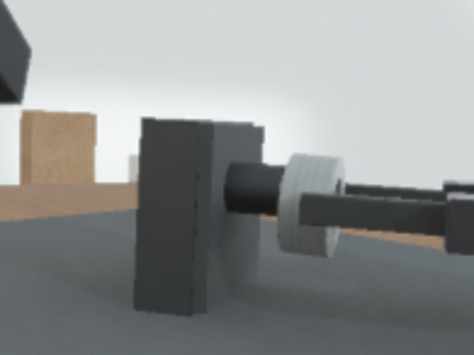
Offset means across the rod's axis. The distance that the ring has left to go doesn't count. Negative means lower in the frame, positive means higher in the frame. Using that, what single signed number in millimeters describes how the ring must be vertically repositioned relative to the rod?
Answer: +4.5 mm
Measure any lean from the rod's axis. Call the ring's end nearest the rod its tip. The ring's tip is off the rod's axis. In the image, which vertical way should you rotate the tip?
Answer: Down
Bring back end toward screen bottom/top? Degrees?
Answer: Toward screen top, 2°
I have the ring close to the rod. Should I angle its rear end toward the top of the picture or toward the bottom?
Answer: Top
